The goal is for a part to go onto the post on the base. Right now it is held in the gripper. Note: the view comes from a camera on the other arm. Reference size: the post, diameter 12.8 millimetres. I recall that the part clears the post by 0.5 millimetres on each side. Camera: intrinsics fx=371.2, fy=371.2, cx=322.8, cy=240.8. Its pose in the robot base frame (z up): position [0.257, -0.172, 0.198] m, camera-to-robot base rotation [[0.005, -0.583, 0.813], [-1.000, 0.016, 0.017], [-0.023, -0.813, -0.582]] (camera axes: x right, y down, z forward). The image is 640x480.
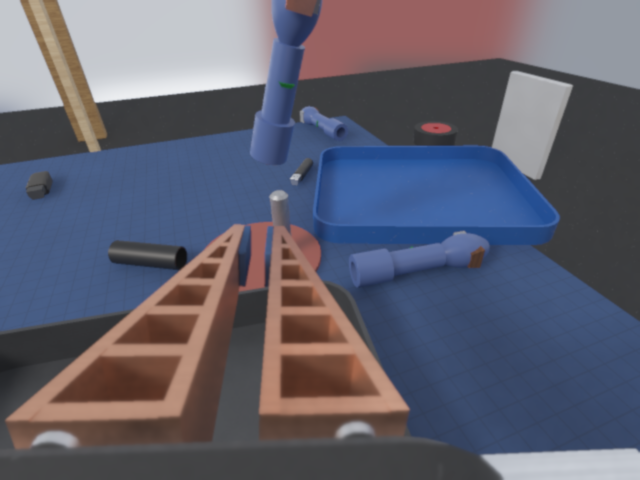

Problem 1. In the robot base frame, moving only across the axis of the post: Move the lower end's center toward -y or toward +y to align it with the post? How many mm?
2.3 mm -y
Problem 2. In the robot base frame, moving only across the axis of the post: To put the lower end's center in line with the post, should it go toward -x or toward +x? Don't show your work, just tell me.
+x
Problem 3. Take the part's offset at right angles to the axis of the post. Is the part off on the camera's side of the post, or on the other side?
the camera's side
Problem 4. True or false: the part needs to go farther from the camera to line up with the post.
True
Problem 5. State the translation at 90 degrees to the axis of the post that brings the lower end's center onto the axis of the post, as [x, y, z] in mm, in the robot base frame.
[9.9, -2.3, 0.0]
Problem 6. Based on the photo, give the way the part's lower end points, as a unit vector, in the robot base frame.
[0.03, 0.28, -0.96]
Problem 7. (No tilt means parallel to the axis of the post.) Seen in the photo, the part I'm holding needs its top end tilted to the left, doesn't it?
Yes
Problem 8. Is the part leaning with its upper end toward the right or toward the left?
Its upper end is leaning toward the right.
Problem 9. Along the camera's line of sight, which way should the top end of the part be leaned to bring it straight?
Away from the camera
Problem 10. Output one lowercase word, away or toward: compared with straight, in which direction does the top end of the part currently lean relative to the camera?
toward
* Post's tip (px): (278, 193)
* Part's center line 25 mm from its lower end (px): (275, 118)
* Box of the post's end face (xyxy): [272, 190, 284, 196]
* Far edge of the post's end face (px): (278, 190)
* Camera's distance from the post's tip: 26.5 cm
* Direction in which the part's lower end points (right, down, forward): [-0.25, 0.77, 0.59]
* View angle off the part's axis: 64.3°
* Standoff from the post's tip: 31.7 mm
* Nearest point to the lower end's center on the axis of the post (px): (273, 150)
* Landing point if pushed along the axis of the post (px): (273, 200)
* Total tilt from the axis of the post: 16.1°
